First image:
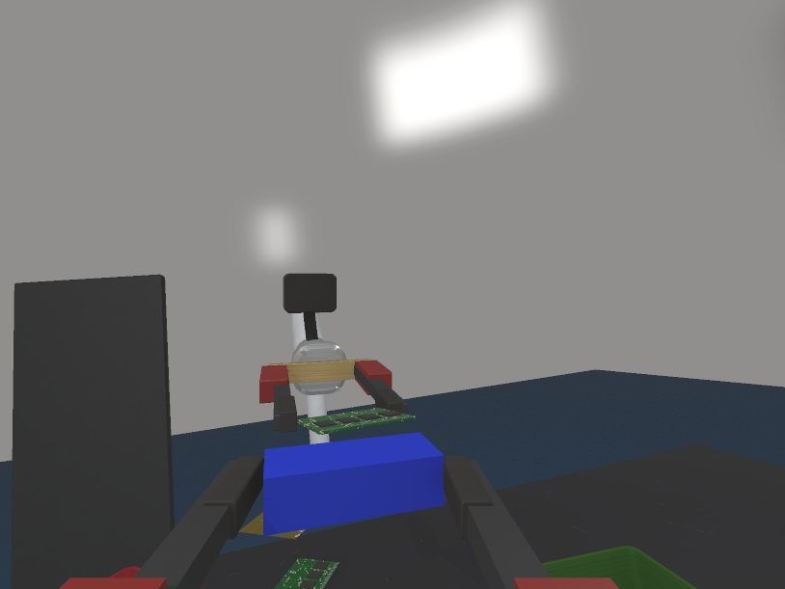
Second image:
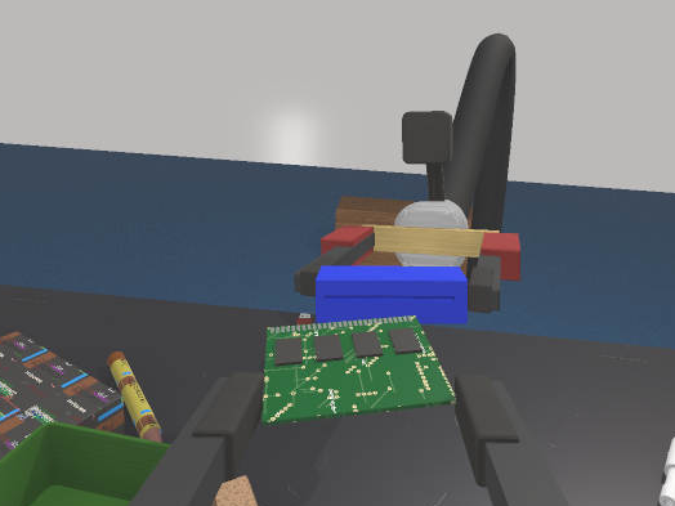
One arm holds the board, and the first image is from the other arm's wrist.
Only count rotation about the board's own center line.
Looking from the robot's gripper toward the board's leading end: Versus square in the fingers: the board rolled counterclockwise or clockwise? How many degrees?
Clockwise, 1°
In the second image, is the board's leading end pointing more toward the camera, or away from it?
Away
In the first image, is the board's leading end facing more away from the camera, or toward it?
Toward
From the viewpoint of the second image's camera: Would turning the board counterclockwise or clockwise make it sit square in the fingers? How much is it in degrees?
Counterclockwise, 1°
